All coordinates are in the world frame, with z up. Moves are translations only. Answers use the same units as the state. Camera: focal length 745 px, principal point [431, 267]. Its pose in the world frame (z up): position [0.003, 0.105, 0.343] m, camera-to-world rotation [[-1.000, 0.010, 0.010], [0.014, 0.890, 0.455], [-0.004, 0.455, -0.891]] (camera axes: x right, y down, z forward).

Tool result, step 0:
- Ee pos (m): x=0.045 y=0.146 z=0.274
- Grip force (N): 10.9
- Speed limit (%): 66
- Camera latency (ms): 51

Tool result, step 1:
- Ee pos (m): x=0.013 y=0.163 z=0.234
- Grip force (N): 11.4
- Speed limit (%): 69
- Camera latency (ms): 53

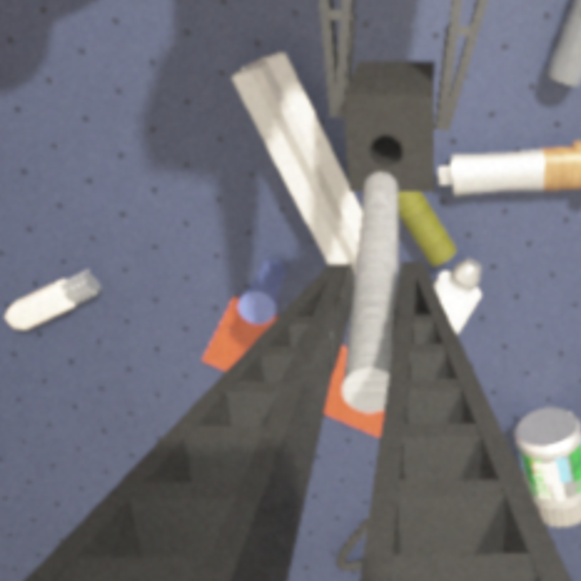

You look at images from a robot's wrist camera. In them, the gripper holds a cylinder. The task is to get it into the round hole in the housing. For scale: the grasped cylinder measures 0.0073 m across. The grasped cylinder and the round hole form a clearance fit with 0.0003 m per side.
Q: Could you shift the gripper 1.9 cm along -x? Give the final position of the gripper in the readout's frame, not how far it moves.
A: x=-0.006 y=0.163 z=0.234
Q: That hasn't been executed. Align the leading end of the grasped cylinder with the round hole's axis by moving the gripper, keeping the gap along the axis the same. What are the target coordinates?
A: x=0.013 y=0.161 z=0.234
